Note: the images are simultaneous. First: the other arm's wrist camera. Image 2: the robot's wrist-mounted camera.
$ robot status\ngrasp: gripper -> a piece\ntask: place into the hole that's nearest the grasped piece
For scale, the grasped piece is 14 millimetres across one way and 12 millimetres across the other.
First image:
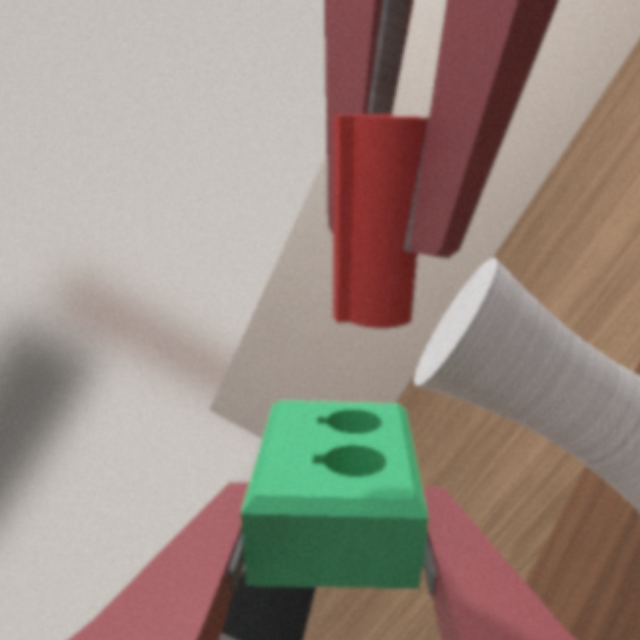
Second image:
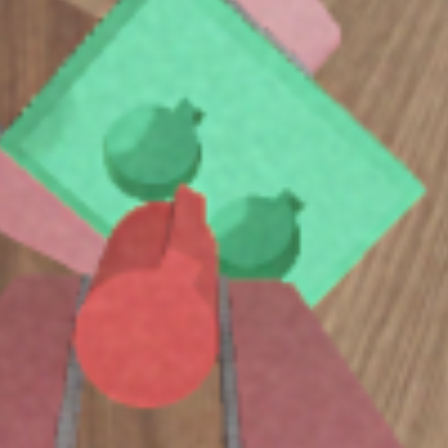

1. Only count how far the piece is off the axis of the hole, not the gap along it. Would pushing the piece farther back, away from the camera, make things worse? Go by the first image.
Yes
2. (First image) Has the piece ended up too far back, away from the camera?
Yes
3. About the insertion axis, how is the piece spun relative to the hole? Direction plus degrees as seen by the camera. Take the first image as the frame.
CCW 17.4°
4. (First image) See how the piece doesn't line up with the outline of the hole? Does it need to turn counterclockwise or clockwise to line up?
clockwise
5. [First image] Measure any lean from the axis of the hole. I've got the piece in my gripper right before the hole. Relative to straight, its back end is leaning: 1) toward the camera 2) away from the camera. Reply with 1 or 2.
1
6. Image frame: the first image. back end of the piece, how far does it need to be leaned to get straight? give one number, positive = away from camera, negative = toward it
+3.2°
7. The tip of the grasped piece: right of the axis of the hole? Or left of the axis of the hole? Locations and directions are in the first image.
right
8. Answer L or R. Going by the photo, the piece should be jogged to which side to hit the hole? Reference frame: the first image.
L
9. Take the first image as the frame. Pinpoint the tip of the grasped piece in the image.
(378, 316)
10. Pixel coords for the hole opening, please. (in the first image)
(354, 460)
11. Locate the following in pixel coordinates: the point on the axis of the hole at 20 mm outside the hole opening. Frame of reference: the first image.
(358, 361)
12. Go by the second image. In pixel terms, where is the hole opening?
(152, 154)
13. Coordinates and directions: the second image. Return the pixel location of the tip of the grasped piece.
(162, 256)
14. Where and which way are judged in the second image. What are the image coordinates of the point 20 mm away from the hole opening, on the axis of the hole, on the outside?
(149, 189)
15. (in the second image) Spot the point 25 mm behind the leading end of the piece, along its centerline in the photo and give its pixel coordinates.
(149, 322)
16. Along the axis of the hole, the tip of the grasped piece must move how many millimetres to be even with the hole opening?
26.6 mm
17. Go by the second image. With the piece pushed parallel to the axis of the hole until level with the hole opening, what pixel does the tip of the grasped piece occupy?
(164, 198)
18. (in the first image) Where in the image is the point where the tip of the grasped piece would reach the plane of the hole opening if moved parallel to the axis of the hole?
(370, 448)
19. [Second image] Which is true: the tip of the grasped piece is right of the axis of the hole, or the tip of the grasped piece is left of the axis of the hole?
right
